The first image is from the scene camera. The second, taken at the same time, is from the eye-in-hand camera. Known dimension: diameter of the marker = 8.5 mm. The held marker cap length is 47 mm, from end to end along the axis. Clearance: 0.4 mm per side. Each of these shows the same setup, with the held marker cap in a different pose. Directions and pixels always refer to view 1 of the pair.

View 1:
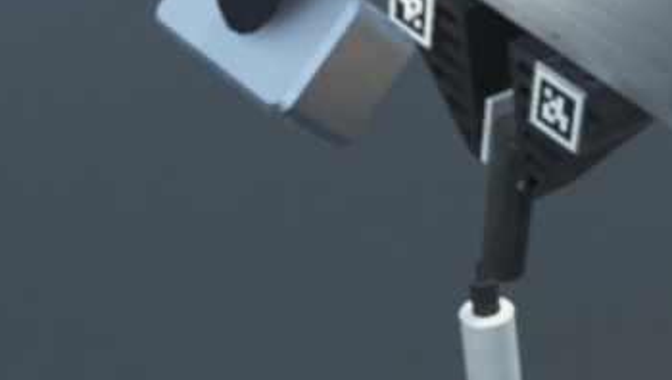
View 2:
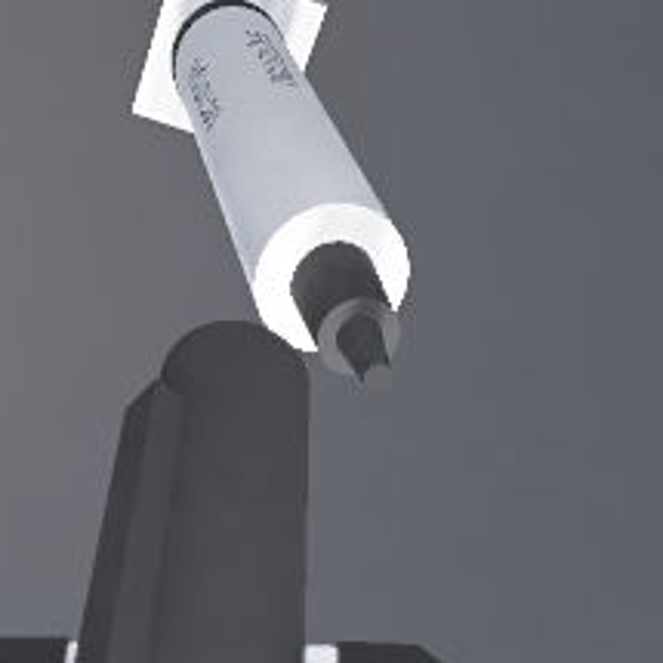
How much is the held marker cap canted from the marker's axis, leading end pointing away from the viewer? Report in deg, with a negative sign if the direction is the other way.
9
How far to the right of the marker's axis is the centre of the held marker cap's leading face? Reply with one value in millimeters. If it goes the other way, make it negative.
5.6

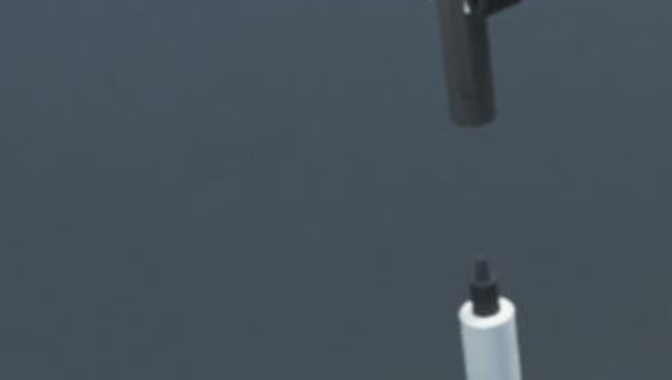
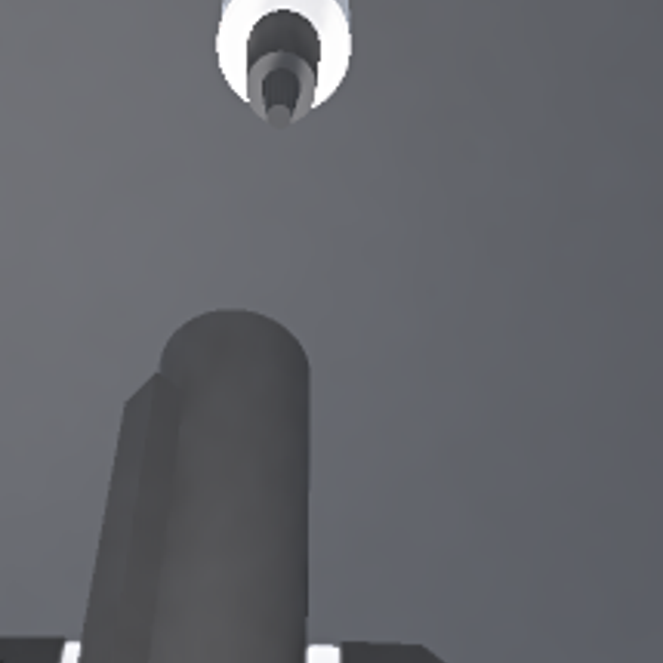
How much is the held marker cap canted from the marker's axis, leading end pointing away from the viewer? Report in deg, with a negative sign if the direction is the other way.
0
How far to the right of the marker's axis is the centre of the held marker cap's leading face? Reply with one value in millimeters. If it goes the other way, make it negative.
2.3

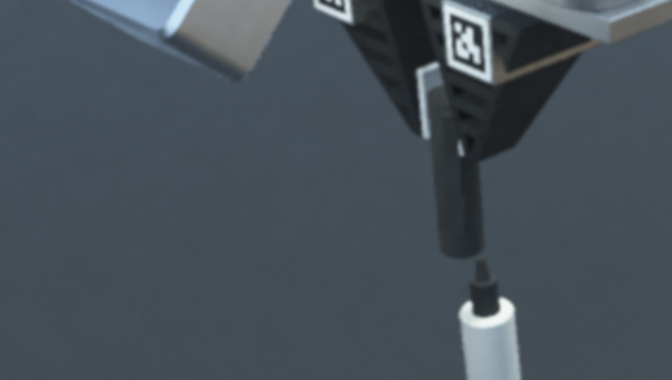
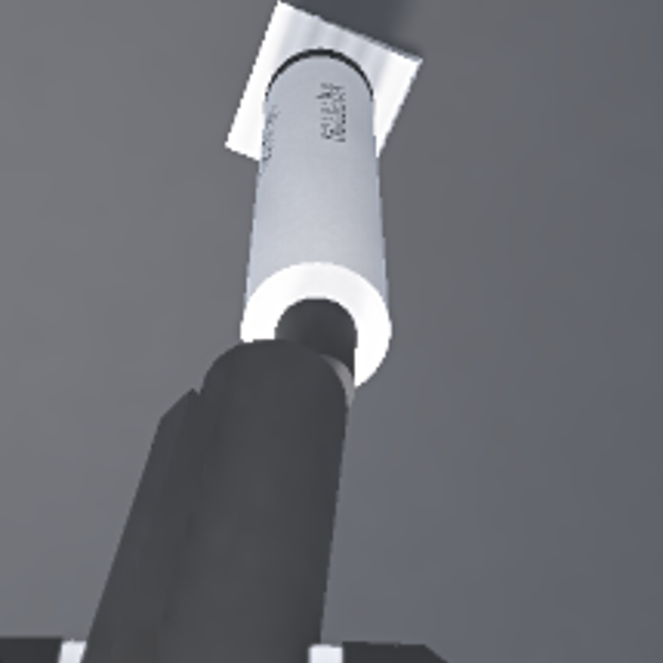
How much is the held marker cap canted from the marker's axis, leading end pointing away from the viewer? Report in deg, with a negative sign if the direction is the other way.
4
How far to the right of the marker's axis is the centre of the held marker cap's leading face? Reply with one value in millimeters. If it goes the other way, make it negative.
-4.6

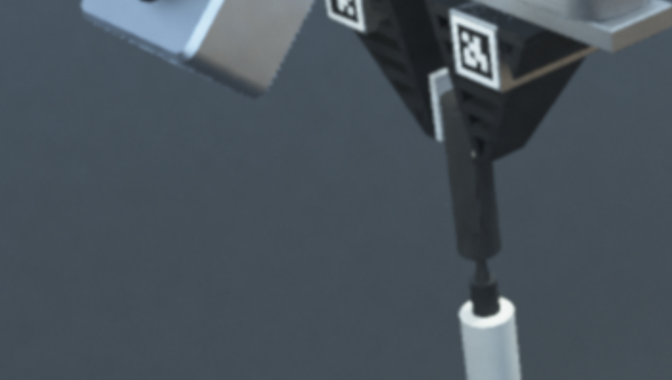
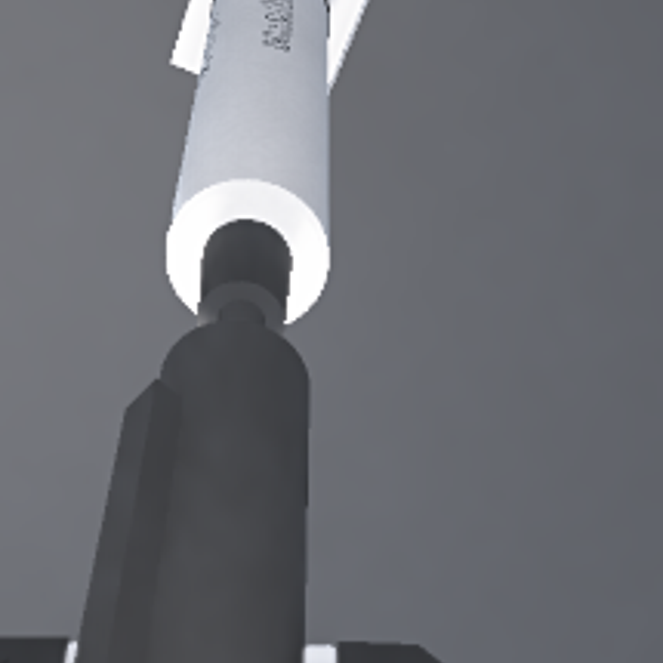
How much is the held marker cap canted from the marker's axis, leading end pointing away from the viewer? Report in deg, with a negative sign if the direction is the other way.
0
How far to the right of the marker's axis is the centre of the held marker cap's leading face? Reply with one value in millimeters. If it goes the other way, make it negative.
0.0

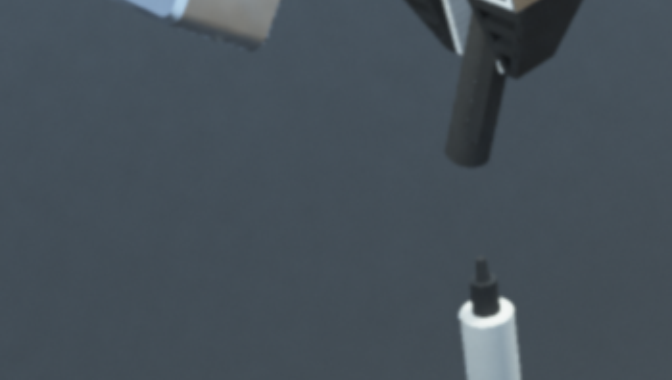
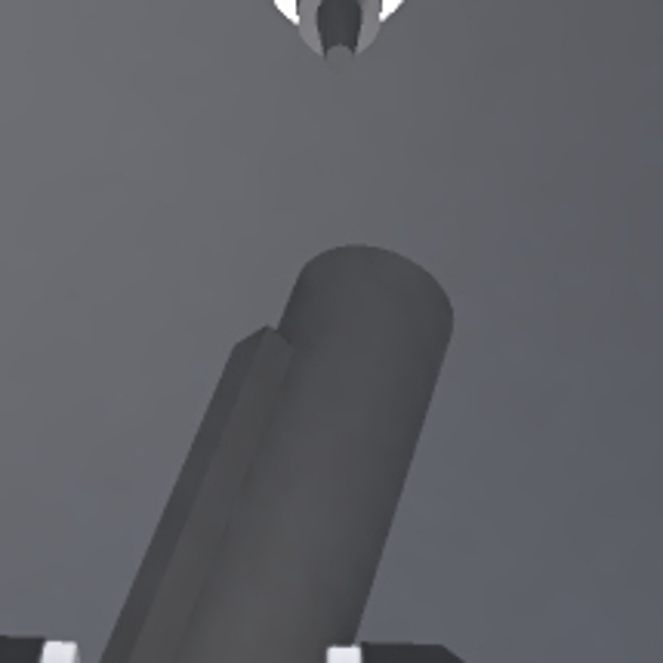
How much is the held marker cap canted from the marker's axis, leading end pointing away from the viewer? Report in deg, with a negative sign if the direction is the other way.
9
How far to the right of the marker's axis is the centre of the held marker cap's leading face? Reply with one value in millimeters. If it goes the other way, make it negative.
-0.5
